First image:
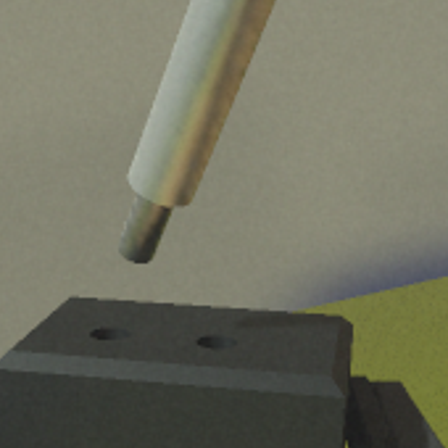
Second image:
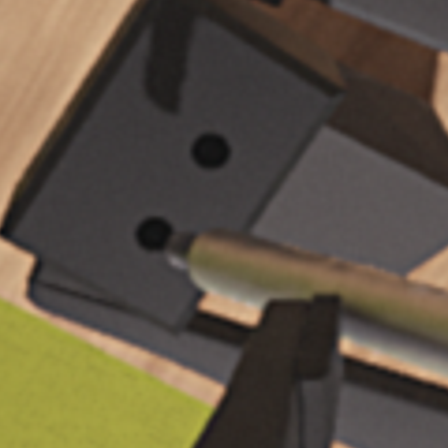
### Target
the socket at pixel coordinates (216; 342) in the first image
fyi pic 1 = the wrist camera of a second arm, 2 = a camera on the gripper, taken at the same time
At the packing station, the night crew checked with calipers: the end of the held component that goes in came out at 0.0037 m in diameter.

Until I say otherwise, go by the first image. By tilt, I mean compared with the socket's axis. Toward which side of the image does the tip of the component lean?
Left
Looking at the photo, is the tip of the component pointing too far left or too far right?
It's pointing too far left.
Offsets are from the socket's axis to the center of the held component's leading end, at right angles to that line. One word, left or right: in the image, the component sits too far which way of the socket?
left
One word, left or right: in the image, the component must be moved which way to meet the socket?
right
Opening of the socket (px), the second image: (210, 151)
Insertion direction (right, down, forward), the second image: [-0.17, -0.33, 0.93]
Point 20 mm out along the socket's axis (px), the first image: (222, 137)
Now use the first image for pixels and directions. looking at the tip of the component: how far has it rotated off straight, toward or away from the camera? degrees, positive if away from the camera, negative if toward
+22°
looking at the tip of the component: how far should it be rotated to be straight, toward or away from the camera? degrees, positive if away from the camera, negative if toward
-22°
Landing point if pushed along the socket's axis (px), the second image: (183, 219)
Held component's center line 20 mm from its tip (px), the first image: (206, 68)
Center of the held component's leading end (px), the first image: (135, 252)
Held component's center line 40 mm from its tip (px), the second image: (410, 320)
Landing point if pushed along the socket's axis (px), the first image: (135, 341)
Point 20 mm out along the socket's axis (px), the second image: (212, 211)
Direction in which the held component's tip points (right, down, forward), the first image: [-0.33, 0.71, 0.62]
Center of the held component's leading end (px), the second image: (182, 248)
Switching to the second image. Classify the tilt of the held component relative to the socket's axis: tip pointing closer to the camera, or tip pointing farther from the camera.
Farther
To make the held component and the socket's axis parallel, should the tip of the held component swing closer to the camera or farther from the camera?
Closer
